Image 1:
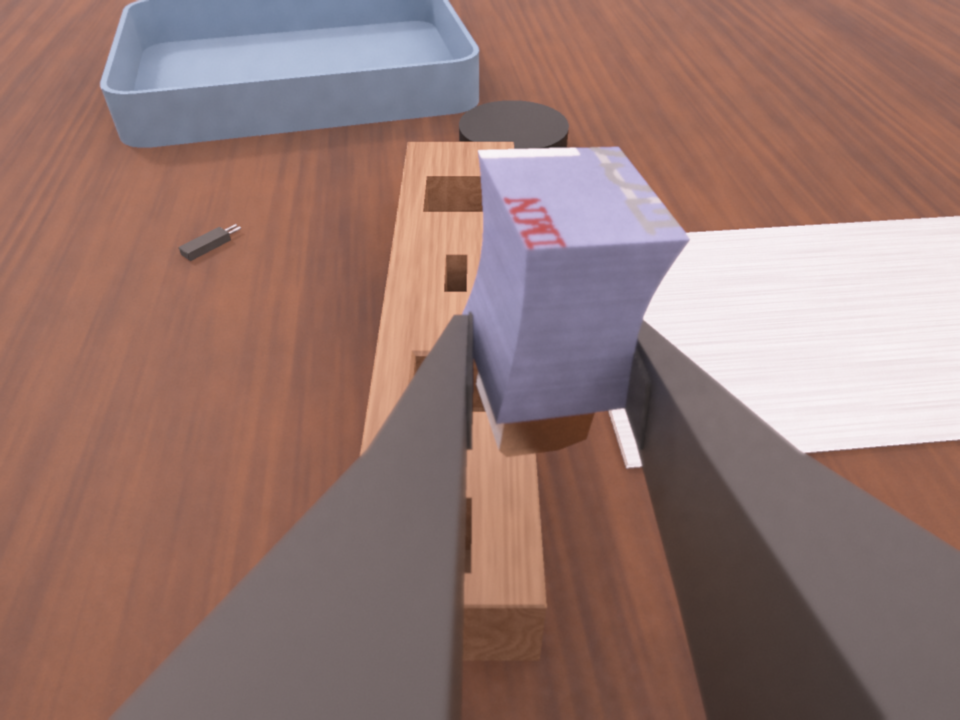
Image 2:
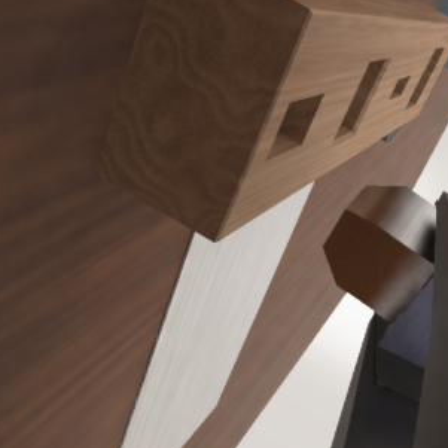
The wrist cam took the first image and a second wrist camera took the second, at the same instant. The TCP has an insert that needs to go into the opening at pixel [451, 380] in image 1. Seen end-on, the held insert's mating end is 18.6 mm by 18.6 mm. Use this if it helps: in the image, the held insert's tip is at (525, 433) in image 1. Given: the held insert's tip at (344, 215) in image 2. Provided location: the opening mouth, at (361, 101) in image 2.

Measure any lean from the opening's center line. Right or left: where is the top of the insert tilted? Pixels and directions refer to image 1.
right
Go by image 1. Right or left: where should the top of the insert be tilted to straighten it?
left
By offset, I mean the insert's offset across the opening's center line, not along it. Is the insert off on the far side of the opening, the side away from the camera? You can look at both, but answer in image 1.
No
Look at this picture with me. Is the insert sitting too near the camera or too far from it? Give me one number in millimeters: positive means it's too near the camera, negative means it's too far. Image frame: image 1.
+28.4 mm
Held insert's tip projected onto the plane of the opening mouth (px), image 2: (293, 186)
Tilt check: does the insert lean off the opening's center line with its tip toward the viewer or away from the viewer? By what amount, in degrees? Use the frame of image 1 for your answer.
Toward, 0.8 degrees
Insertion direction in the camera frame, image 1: [0.00, 0.72, 0.69]
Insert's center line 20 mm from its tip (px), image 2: (420, 269)
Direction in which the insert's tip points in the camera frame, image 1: [-0.10, 0.72, 0.68]
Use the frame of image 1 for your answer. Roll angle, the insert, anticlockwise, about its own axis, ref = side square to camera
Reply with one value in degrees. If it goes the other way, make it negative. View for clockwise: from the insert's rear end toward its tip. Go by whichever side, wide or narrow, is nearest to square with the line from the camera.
+25.9
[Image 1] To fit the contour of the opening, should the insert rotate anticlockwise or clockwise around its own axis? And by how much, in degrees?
Clockwise, 13.9 degrees
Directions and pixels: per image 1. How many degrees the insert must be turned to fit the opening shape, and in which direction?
13.9° clockwise
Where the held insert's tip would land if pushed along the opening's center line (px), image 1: (522, 469)
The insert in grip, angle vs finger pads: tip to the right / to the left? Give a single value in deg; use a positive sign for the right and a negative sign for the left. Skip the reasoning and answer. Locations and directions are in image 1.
-5.8
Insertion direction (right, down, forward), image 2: [-0.86, -0.50, 0.04]
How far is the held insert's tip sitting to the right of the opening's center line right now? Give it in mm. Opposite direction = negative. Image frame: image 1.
+17.3
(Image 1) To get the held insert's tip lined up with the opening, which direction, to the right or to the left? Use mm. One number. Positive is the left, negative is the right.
+17.3
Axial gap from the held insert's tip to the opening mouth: 12.7 mm
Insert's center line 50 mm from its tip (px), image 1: (567, 239)
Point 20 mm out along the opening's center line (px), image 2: (433, 142)
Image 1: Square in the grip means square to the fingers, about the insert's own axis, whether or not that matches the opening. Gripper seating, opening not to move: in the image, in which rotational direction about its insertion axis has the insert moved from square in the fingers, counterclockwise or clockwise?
Counterclockwise
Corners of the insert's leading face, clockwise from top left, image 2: (365, 185), (343, 222), (322, 246), (345, 208)
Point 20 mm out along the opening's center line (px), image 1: (449, 321)
